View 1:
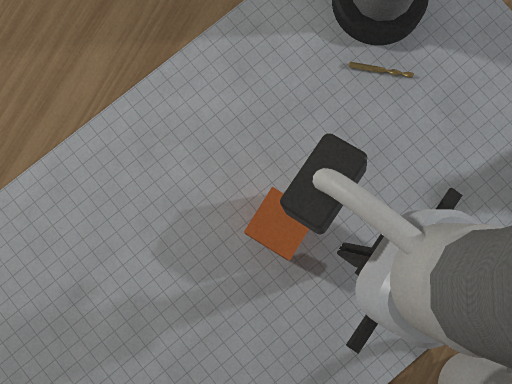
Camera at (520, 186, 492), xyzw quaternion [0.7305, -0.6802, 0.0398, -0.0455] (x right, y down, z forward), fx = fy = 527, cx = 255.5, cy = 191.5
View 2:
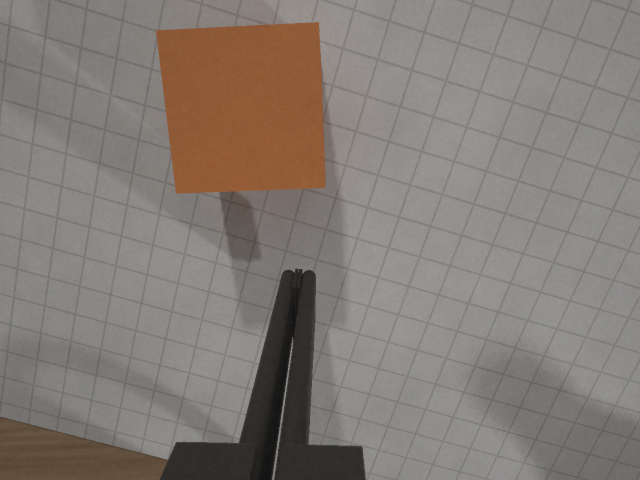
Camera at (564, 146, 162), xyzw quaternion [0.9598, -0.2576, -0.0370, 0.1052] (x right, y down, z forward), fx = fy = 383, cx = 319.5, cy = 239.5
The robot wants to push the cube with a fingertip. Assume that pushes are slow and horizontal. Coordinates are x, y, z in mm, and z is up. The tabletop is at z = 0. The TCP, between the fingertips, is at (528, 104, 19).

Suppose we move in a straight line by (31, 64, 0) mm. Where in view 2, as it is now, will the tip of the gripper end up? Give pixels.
(281, 108)

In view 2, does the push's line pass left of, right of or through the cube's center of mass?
Right of it

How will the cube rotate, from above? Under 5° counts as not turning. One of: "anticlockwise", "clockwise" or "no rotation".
anticlockwise
